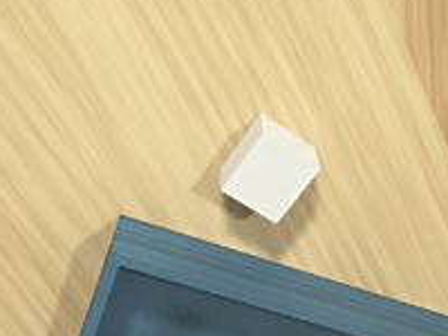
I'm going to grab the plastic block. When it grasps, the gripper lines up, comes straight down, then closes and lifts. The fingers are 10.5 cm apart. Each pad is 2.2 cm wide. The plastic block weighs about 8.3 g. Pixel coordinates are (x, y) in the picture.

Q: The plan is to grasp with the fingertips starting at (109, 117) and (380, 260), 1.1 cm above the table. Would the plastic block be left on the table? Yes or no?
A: No
